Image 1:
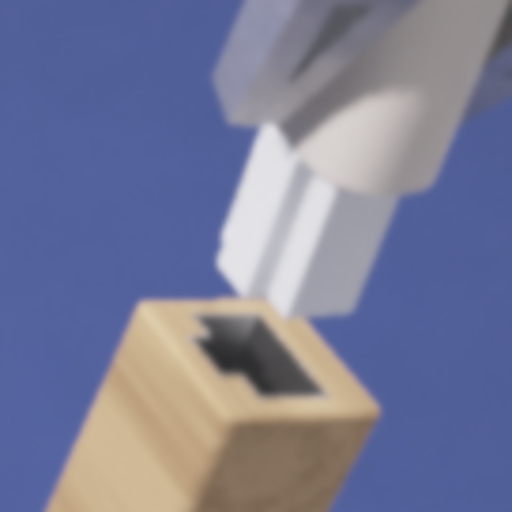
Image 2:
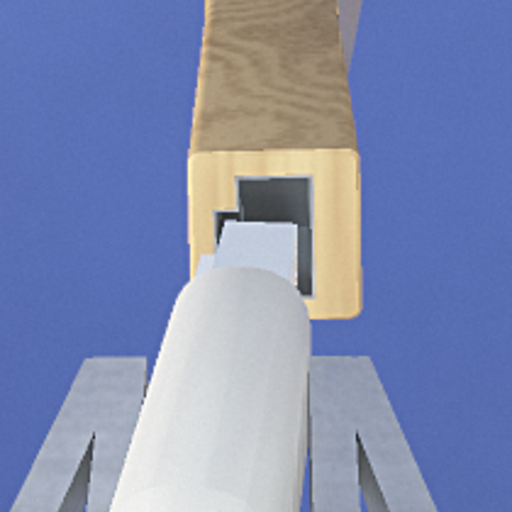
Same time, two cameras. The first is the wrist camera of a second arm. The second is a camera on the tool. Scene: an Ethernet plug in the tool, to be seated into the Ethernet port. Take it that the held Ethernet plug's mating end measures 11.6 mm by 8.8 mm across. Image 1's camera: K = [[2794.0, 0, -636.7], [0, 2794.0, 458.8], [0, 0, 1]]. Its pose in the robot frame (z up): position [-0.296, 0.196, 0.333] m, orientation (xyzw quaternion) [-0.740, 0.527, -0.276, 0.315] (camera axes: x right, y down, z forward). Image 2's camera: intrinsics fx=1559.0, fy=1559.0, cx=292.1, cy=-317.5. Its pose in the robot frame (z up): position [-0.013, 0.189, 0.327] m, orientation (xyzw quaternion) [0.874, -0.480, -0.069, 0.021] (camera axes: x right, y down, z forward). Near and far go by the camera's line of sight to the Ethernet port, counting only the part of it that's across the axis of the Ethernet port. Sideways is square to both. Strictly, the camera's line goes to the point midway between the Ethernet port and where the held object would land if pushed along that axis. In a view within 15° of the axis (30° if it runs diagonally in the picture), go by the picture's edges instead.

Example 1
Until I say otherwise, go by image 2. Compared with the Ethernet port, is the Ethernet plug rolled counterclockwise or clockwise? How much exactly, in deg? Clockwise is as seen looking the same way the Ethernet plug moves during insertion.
1.3° clockwise
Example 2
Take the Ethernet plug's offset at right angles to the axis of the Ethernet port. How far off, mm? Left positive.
1.4 mm
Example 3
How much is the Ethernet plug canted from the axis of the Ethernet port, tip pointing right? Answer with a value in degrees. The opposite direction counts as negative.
5.8
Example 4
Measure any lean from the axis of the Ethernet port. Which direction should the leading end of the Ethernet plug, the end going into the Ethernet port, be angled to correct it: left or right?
left
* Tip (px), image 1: (284, 278)
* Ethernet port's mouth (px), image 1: (259, 355)
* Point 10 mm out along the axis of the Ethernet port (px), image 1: (303, 265)
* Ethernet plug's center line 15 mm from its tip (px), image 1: (339, 136)
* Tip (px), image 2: (261, 281)
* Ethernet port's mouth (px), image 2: (275, 237)
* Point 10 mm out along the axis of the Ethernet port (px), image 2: (276, 287)
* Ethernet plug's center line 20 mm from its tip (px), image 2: (234, 404)
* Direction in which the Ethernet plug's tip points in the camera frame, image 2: [0.08, -0.11, 0.99]
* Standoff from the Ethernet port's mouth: 8.7 mm
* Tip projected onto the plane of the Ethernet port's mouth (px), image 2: (261, 238)
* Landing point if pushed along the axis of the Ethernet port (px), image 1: (247, 355)
